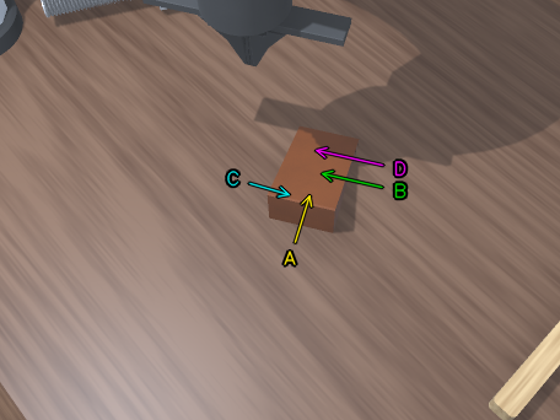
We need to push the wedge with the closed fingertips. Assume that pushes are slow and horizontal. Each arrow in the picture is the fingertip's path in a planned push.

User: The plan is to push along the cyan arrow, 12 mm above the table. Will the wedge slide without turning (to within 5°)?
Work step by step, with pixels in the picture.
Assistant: The push goes from (249, 183) to (288, 194).
In the picture, it goes mostly right.
The center of mass is at (311, 183).
The push's line passes below the center of mass.
Pushing right, below the center of mass, turns it counterclockwise.
Answer: No.
